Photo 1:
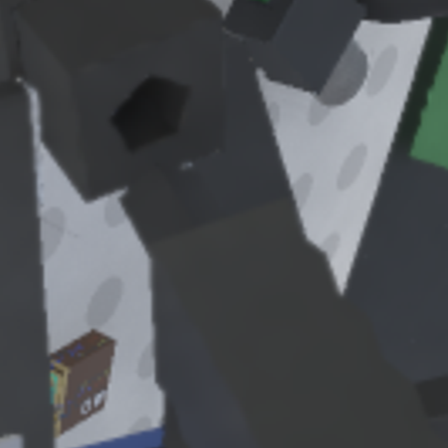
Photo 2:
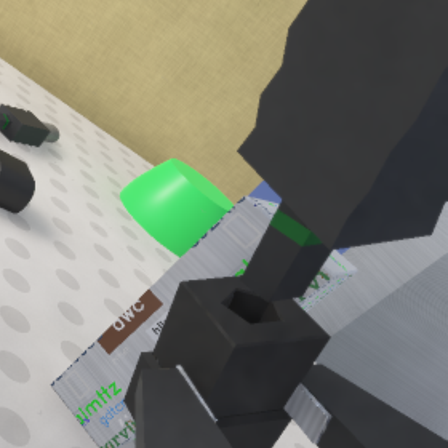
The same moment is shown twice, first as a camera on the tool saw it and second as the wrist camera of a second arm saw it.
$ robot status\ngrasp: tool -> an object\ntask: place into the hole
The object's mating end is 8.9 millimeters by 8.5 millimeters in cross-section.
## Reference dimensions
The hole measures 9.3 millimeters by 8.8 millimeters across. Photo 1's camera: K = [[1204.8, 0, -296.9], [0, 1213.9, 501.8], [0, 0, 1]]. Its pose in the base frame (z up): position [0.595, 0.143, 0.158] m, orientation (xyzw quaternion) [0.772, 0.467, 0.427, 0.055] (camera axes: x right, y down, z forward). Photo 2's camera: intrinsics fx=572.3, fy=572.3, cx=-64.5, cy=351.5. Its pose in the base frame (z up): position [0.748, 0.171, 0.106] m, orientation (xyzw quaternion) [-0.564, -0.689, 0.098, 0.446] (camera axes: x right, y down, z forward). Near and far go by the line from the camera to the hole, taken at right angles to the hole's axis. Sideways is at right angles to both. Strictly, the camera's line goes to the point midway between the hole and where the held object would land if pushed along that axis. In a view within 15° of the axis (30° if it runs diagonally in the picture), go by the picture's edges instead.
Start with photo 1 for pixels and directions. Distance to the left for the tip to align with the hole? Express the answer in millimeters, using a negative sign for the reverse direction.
-5
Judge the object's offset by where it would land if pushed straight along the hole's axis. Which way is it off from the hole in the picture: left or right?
Left
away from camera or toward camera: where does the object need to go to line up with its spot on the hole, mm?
toward camera, 2 mm
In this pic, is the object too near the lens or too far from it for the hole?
Too far
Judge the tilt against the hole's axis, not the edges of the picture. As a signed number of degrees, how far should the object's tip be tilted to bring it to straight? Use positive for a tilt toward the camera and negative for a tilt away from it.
-4°
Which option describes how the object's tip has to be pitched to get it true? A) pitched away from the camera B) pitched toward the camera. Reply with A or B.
A
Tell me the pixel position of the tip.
(157, 193)
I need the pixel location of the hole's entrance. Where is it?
(152, 114)
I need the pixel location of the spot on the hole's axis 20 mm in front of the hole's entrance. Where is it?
(233, 206)
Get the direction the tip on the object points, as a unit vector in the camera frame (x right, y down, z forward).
[-0.14, -0.78, 0.61]
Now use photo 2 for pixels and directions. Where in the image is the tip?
(270, 283)
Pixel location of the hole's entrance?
(252, 306)
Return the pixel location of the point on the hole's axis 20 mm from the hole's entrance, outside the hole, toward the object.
(307, 199)
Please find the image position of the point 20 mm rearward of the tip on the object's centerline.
(337, 169)
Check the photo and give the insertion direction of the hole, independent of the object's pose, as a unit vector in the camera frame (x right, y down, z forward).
[-0.02, 0.73, 0.69]
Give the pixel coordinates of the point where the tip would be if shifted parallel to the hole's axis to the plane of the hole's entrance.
(249, 324)
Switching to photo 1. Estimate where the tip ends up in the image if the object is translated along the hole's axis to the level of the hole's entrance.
(127, 156)
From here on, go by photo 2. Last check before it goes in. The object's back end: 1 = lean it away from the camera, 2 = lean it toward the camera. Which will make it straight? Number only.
1
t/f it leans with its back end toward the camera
true
